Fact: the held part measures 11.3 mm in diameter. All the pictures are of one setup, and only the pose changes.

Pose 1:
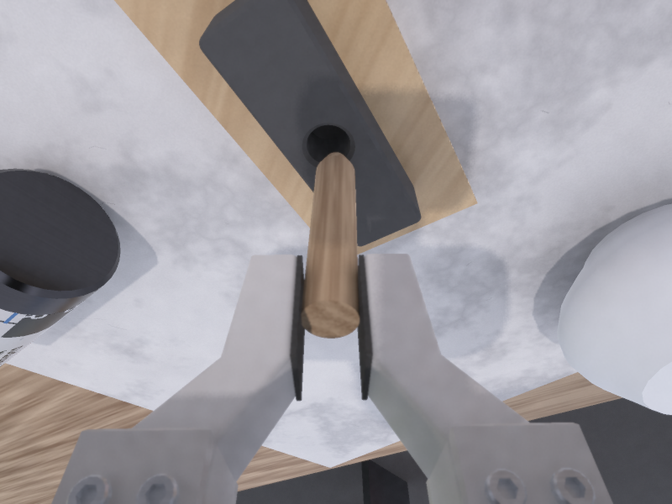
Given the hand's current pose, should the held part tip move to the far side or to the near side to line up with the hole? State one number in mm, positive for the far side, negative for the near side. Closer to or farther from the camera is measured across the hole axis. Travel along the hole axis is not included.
-4.7
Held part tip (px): x=335, y=162
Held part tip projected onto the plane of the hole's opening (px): x=335, y=161

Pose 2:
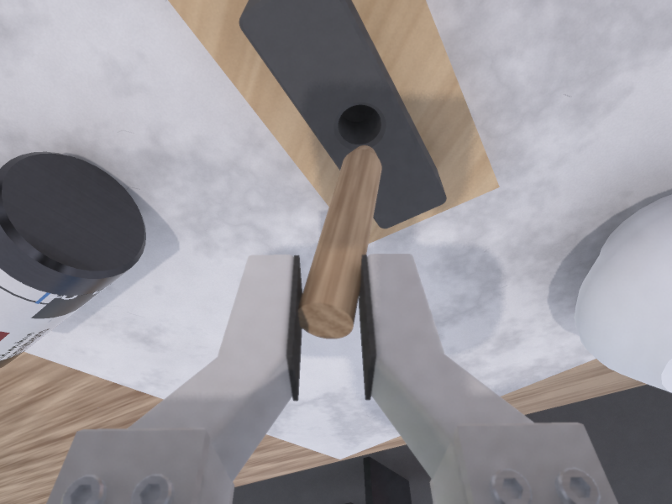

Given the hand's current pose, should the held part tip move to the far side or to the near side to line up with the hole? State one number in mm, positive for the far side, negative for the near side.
-5.1
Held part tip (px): x=364, y=155
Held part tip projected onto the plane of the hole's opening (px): x=363, y=142

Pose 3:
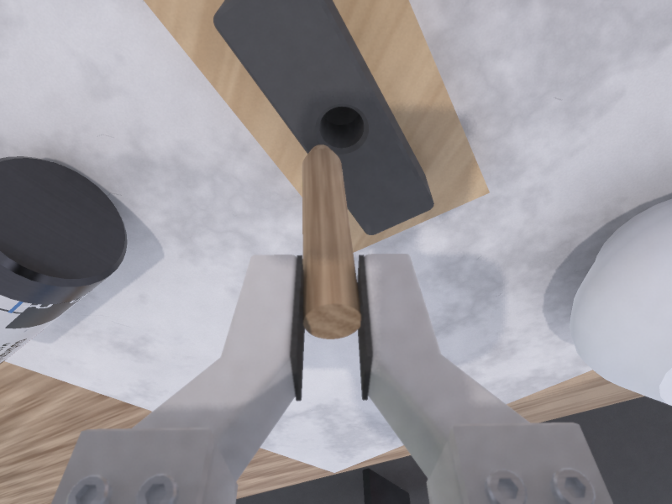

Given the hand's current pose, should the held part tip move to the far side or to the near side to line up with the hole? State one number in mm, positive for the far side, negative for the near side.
-6.6
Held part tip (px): x=320, y=154
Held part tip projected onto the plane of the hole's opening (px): x=321, y=150
